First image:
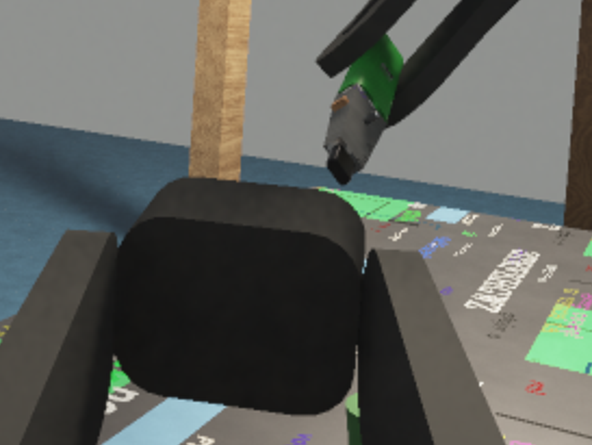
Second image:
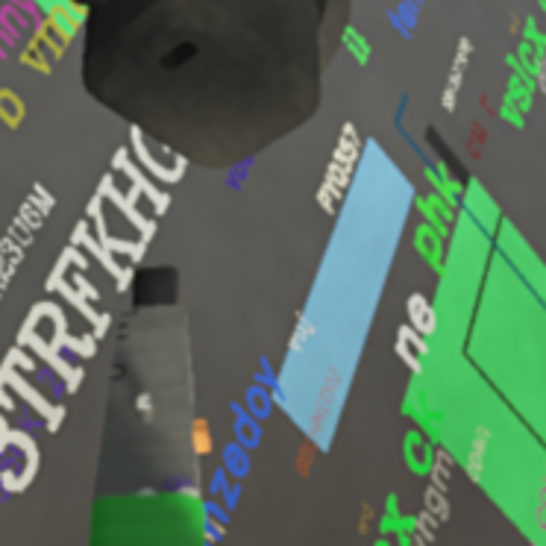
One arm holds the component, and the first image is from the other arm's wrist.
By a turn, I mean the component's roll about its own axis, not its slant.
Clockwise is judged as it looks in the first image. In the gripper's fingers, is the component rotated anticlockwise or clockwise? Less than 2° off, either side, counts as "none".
clockwise
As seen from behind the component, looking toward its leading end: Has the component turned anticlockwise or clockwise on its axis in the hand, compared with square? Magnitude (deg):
8.6° anticlockwise
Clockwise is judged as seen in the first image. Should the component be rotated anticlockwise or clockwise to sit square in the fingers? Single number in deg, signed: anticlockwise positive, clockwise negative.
8.6
